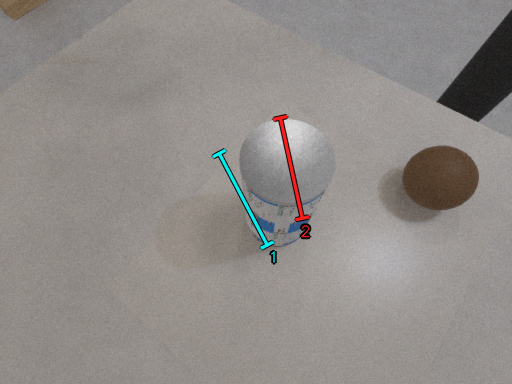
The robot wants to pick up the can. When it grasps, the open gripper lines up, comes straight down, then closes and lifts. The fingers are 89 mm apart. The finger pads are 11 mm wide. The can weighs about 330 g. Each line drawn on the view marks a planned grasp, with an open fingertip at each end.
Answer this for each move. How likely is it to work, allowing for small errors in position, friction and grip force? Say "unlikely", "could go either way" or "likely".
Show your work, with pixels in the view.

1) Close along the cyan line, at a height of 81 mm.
Open fingertips: [219, 153] and [267, 245]
Way in: clear.
The fingers overlap it by 41 mm from their tips.
They meet a corner or a slope.
That's too steep for friction to hold.
Answer: unlikely
